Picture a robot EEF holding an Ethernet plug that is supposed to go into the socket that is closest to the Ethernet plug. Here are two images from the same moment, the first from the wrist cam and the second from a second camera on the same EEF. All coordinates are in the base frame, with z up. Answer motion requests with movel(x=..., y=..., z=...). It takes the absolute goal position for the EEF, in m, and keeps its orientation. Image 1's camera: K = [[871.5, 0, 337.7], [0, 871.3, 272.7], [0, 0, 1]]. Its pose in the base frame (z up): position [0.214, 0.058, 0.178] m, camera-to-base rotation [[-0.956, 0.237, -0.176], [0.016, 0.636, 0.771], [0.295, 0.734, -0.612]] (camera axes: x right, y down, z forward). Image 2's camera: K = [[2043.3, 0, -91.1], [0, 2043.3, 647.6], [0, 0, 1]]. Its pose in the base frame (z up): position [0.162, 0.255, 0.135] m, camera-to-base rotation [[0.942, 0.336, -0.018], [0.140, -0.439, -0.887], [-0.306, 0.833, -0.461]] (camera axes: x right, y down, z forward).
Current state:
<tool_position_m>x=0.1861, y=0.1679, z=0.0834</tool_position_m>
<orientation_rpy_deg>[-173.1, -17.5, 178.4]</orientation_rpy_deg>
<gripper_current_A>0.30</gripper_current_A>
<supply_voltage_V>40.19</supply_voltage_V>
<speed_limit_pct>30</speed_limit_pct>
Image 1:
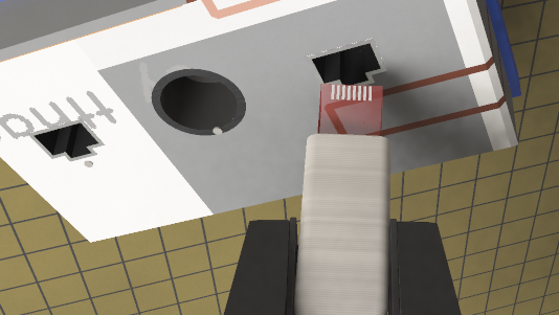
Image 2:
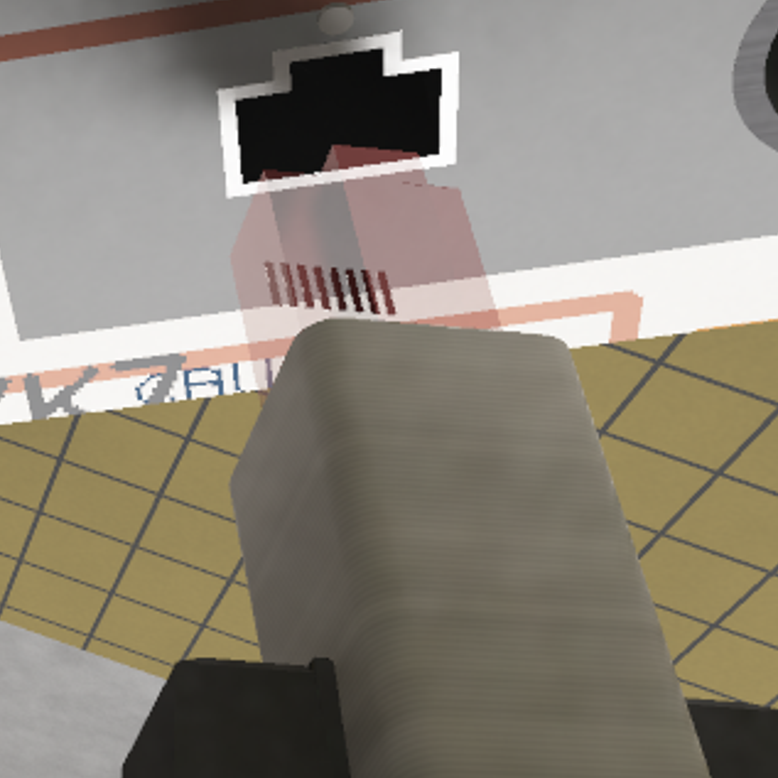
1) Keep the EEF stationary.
movel(x=0.1861, y=0.1679, z=0.0834)
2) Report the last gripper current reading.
0.30 A
